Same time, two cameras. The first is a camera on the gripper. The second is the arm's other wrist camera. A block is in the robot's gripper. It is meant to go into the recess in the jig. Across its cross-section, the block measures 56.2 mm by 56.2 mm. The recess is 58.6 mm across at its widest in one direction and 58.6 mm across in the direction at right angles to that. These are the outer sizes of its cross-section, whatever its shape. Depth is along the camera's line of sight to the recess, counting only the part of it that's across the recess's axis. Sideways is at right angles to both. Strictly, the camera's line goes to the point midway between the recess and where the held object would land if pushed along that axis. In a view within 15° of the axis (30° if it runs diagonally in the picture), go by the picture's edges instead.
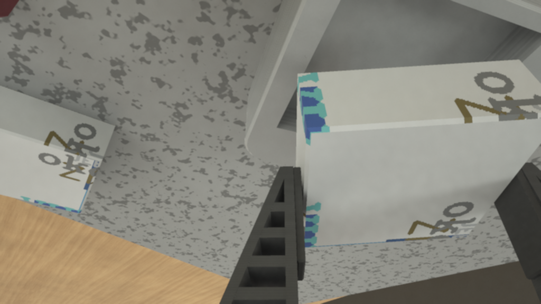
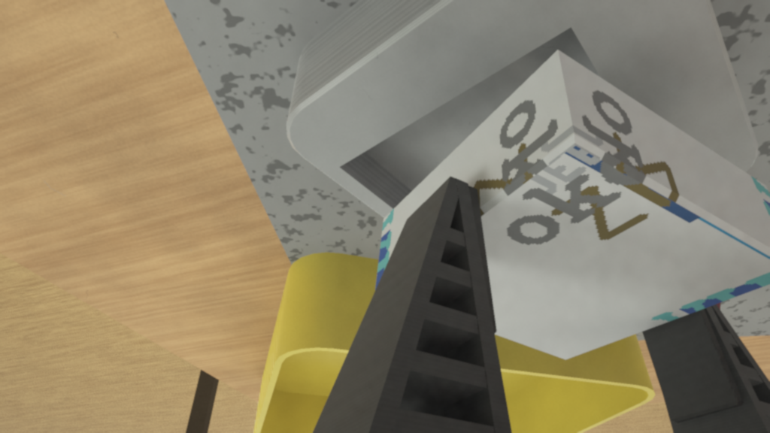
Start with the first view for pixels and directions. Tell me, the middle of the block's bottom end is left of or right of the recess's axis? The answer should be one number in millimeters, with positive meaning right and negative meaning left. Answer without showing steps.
-6.9

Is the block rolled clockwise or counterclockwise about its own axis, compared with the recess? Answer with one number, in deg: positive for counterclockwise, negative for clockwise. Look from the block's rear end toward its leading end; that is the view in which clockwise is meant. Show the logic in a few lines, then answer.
Across its leading end, its midline runs from (298, 145) to (471, 134)
Matched to the recess, that would run from (305, 123) to (455, 154)
So it's rolled about 20° counterclockwise
So: 20

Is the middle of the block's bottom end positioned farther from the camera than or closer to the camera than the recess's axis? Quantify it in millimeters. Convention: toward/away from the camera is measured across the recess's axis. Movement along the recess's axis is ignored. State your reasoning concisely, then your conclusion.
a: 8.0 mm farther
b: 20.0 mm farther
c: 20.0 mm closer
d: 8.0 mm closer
The first view: leading end at (385, 140), recess at (394, 88)
The second view: leading end at (556, 200), recess at (506, 179)
Let g be the gap along the axis, d the offset away from the first view's camera, and s the offset to the right in the first view
s ≈ -6.9 mm
In the first view it looks 14.5 mm out along the axis: 0.71 g + 0.71 d + 0.03 s = 14.5
In the second view it looks 6.7 mm out along the axis: 0.75 g - 0.59 d - 0.28 s = 6.7
Solving: g = 12.7 mm, d = 8.0 mm
So: a

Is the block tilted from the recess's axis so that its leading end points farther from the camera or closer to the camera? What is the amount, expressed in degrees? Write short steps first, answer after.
Leading end at (385, 140)
20 mm back along its center line: (404, 192)
If it were straight, that would be at (398, 195)
The difference has a component of 1.0 px closer to the camera
At about 1.8 px/mm, that's 1.0 / 1.8 = 0.6 mm
Its rear end leans asin(0.6 / 20) = 2° that way, so its leading end points farther from the camera
So: Farther, 2°

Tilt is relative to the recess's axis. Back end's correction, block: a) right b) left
b

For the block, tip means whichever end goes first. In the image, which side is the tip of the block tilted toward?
Left

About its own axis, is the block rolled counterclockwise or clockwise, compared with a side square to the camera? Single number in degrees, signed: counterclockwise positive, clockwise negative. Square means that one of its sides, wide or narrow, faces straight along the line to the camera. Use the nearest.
-24
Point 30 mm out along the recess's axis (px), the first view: (418, 165)
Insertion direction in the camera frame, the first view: [0.01, -0.79, 0.62]
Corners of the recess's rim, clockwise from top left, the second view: (339, 167), (571, 27), (666, 190), (469, 268)
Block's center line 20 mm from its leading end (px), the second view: (568, 279)
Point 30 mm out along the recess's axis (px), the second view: (526, 284)
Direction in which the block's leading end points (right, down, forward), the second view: [0.09, -0.80, 0.60]
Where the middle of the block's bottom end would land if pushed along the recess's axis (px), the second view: (545, 159)
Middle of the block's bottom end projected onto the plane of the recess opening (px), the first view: (377, 111)
